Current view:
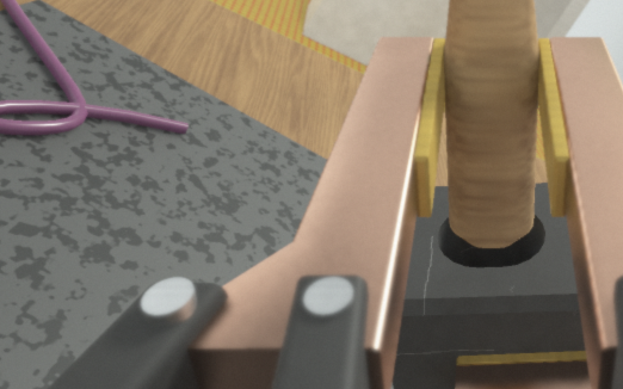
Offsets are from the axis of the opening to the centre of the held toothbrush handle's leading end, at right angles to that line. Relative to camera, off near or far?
Near
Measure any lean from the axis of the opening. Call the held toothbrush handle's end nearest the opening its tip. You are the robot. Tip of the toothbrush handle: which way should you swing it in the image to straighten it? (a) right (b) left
a
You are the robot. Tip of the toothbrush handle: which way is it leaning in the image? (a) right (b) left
b
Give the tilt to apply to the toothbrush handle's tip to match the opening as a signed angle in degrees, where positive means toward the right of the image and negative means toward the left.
+2°
